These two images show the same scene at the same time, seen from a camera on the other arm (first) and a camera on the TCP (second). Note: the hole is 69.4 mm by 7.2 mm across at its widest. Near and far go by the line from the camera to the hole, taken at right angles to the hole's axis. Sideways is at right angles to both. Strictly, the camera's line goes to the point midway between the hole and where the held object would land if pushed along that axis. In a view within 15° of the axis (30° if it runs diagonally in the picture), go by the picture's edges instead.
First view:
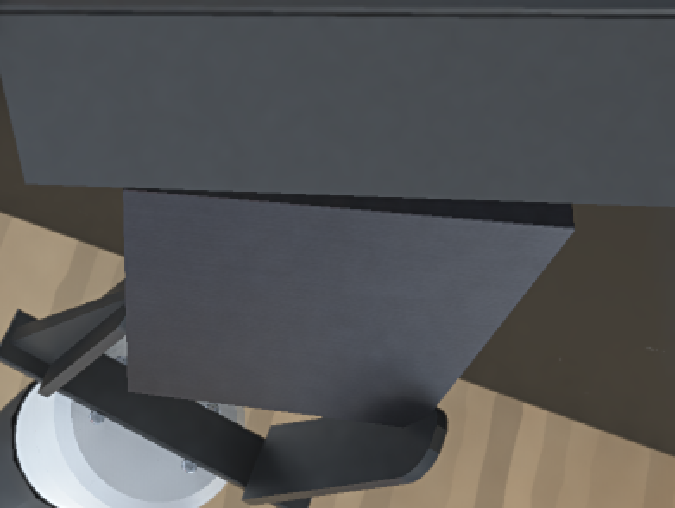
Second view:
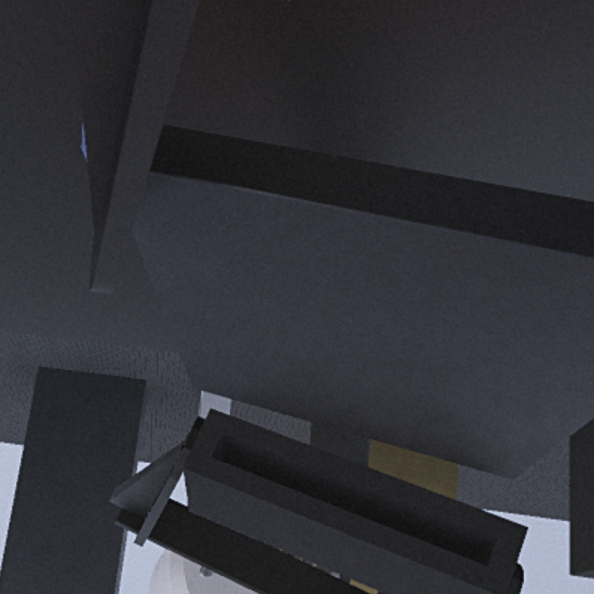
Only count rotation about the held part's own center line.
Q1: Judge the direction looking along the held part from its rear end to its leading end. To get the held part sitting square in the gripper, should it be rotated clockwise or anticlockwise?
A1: Anticlockwise
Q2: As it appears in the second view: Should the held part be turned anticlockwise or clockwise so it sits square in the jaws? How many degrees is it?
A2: Anticlockwise, 15.2°
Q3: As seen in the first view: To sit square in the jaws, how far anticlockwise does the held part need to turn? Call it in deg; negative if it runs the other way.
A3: -15.2
